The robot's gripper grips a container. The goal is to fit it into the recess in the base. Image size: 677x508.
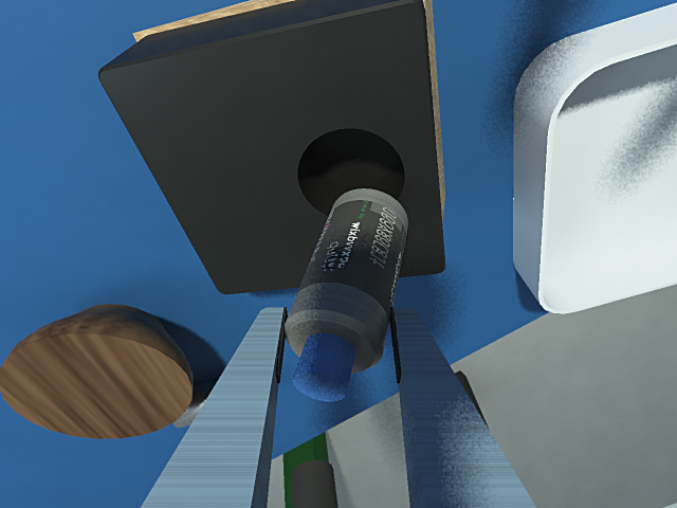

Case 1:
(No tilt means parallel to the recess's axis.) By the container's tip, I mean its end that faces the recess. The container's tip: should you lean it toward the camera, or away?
away

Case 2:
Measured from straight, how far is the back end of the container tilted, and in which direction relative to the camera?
3.1°, away from the camera

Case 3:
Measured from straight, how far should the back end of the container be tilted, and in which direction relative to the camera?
3.1°, toward the camera

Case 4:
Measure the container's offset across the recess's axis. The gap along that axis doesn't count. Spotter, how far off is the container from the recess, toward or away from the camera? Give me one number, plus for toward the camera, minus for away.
-13 mm

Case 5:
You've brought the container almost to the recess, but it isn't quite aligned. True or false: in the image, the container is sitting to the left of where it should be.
False

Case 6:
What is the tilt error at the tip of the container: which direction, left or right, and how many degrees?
Right, 9.2°
